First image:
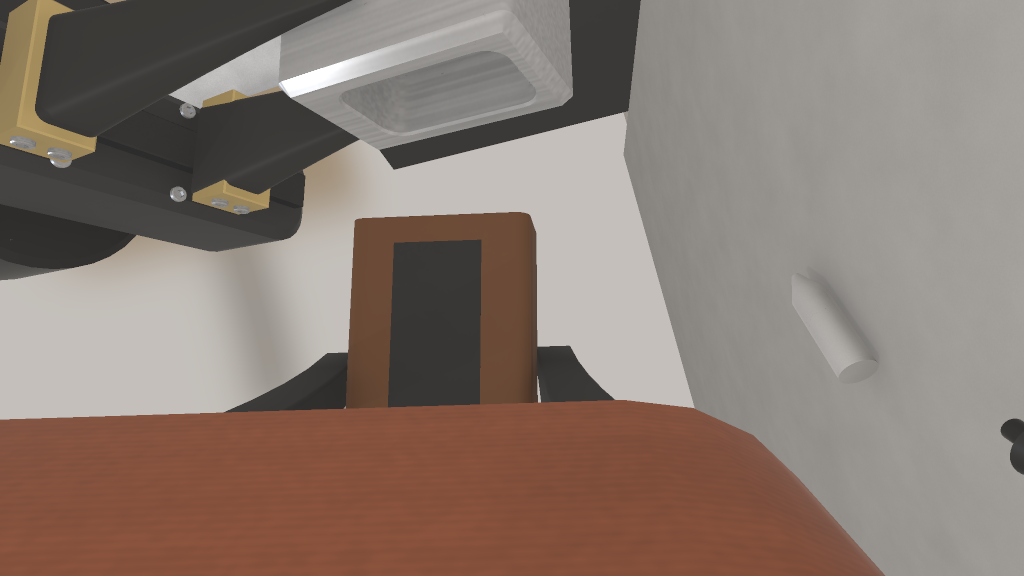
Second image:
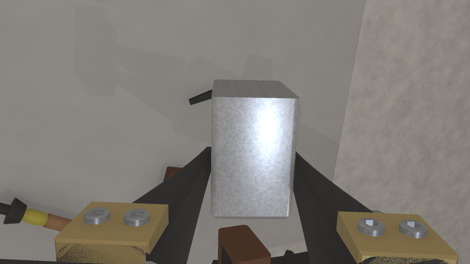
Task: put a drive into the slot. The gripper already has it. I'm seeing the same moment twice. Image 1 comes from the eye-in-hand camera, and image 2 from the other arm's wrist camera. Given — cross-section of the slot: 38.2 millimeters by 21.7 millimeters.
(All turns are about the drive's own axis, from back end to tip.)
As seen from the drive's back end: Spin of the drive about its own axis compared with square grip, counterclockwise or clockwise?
Counterclockwise
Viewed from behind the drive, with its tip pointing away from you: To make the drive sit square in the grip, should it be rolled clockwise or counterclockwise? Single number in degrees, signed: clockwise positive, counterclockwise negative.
8
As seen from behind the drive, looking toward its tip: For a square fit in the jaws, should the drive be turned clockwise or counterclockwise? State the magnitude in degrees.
8° clockwise
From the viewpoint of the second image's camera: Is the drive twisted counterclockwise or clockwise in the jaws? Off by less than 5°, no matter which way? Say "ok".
Clockwise
